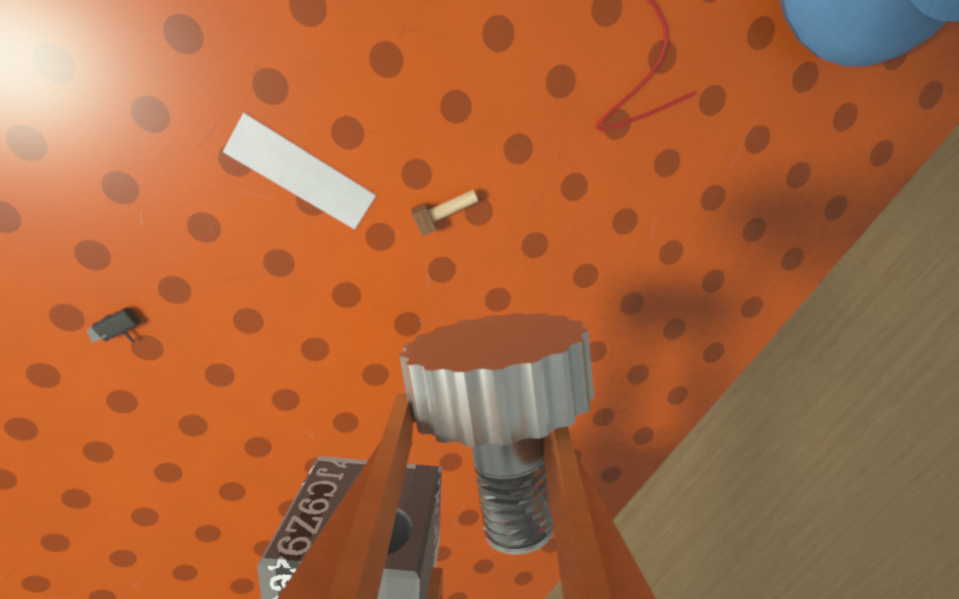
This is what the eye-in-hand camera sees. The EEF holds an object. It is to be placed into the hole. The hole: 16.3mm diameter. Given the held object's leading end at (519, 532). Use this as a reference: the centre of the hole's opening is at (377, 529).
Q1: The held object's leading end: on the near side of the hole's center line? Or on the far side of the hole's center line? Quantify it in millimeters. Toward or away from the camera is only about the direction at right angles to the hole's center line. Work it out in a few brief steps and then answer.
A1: Leading end at (519, 532), hole at (377, 529)
Gap along the axis ≈ 5.1 mm
Pushed straight in, it lands at (517, 549)
Its miss has a component of 17.3 px to the near side
Scale that way ≈ 3.35 px/mm
Offset = 17.3 / 3.35 = 5.2 mm
Answer: 5.2 mm to the near side
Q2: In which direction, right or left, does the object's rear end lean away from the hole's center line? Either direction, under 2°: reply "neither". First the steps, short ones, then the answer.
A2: Leading end at (519, 532)
30 mm back along its center line: (502, 409)
If it were straight, that would be at (531, 418)
The difference has a component of 26.6 px left
At about 4.78 px/mm, that's 26.6 / 4.78 = 5.6 mm
Its rear end leans asin(5.6 / 30) = 11° that way, so its leading end points right
Answer: Left
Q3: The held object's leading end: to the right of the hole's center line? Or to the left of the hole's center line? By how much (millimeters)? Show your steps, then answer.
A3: Leading end at (519, 532), hole at (377, 529)
Gap along the axis ≈ 5.1 mm
Pushed straight in, it lands at (517, 549)
Its miss has a component of 141.1 px right
Scale that way ≈ 4.33 px/mm
Offset = 141.1 / 4.33 = 32.6 mm
Answer: 32.6 mm right
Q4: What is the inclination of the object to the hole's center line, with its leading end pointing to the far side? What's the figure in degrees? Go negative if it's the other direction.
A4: -9
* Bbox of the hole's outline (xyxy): [341, 504, 412, 557]
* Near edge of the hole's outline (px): (371, 557)
